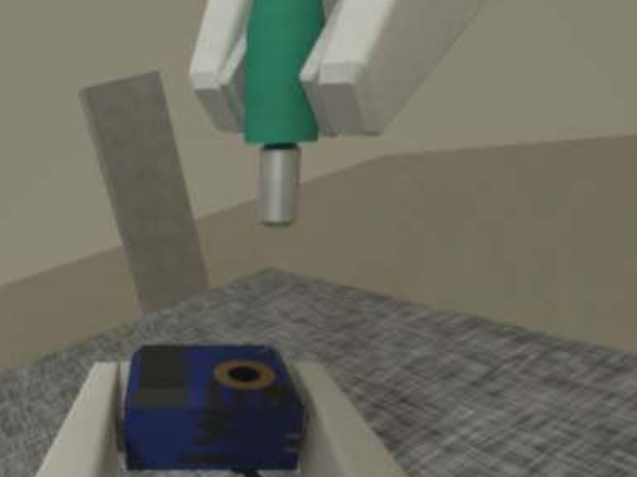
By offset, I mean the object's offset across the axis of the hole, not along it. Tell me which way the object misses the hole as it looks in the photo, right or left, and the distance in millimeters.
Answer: Right, 3.4 millimeters
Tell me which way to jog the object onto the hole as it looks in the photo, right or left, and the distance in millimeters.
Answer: Left, 3.4 millimeters
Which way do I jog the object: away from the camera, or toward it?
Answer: away
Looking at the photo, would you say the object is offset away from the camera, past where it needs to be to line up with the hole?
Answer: No
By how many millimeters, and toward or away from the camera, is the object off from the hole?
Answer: 10.2 mm toward the camera.
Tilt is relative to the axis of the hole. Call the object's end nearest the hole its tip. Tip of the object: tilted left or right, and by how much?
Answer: Right by 2°
